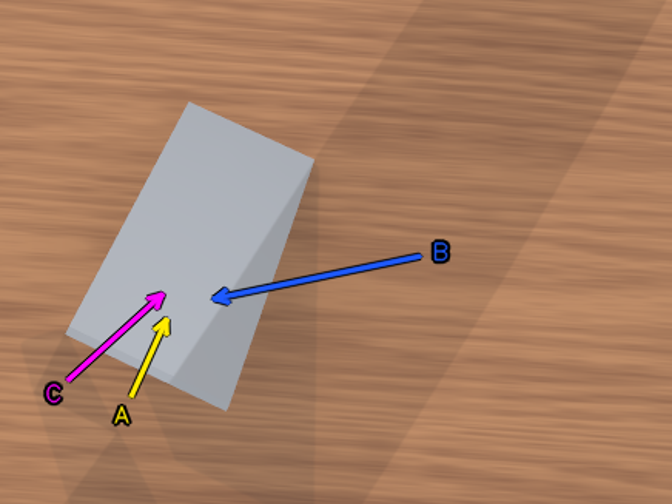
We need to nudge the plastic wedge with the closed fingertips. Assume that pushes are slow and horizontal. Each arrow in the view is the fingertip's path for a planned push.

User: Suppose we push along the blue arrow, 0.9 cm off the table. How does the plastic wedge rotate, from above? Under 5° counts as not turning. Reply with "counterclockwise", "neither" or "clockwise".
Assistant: clockwise
